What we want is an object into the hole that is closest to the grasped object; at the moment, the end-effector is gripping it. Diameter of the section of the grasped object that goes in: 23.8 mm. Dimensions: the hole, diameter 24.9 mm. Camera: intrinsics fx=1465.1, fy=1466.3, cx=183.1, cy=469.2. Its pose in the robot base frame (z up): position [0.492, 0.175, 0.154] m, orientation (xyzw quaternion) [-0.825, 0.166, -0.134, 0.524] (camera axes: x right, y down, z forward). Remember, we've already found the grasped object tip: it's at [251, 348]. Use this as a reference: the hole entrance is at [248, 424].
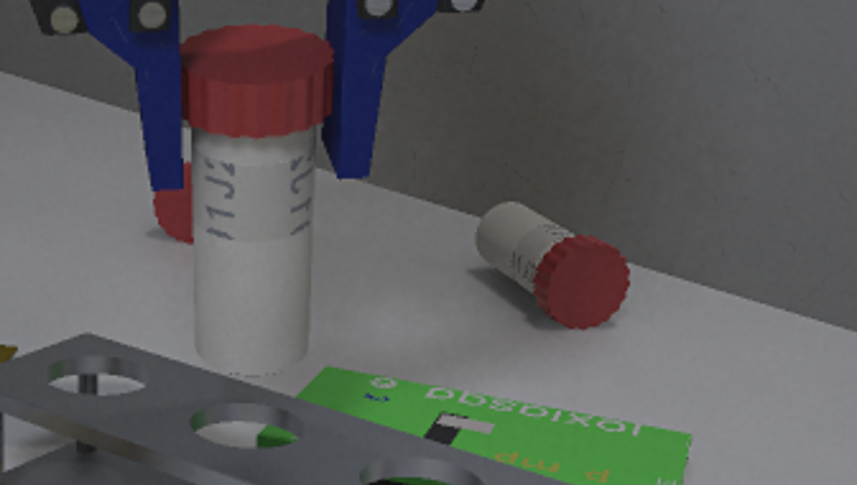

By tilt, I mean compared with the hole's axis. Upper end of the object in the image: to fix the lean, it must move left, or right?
right

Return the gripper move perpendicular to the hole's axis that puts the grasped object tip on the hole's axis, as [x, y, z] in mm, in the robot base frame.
[-0.9, -2.3, 0.0]

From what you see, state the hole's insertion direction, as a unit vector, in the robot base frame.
[0.00, 0.00, -1.00]

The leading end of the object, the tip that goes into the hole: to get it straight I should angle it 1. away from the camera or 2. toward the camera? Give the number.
2

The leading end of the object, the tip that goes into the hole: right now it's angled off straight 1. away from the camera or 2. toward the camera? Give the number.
1

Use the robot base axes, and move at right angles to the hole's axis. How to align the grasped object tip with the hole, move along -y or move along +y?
-y

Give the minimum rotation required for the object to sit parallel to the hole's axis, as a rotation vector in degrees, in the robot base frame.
[-10, 9, 0]
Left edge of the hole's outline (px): [190, 420]
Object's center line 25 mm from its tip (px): [252, 242]
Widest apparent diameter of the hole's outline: 116 px
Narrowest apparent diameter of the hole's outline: 45 px
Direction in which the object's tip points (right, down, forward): [0.02, 0.80, 0.60]
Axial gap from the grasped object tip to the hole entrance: 17 mm
